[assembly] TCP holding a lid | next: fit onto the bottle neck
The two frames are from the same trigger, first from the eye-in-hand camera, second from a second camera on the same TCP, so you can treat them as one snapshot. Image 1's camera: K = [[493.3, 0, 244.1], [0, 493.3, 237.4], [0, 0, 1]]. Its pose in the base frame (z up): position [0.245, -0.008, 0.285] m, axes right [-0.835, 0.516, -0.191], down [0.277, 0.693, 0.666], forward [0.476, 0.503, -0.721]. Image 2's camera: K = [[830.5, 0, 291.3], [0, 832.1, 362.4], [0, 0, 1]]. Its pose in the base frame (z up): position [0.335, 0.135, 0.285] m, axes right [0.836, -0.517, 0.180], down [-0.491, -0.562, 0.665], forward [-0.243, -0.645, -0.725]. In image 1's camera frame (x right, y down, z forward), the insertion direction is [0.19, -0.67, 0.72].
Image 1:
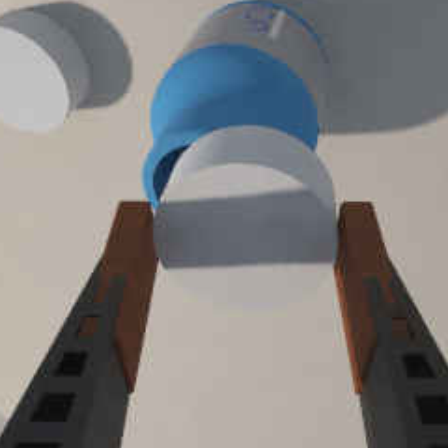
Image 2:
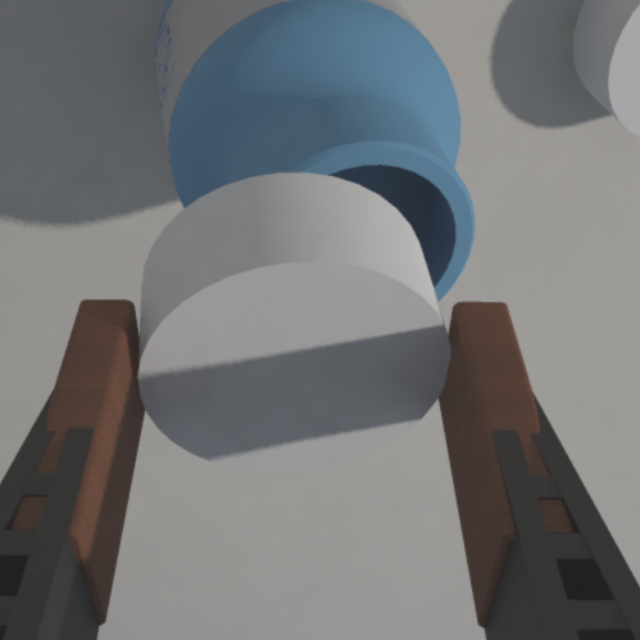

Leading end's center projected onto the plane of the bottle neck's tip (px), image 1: (253, 192)
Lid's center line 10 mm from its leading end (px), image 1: (247, 222)
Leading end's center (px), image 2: (284, 290)
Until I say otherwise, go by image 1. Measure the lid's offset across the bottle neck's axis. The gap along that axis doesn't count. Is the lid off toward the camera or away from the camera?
toward the camera
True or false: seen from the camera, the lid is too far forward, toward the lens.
True
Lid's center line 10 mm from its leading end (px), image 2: (290, 334)
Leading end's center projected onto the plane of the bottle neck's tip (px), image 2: (279, 275)
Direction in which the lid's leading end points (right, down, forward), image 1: [0.11, -0.61, 0.79]
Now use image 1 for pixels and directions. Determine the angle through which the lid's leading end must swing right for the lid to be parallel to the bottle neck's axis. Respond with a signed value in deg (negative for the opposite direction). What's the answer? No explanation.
3
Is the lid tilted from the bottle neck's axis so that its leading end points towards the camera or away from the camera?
Away
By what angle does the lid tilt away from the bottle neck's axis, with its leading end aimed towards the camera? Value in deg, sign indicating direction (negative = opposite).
-6
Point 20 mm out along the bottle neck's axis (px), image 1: (189, 239)
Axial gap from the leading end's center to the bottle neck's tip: 0.43 cm
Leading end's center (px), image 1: (251, 201)
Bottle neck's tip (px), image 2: (360, 254)
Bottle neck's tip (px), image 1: (207, 193)
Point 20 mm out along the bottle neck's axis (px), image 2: (392, 330)
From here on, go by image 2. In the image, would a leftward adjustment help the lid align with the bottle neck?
No
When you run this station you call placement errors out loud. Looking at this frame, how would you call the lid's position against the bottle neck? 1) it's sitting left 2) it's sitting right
1
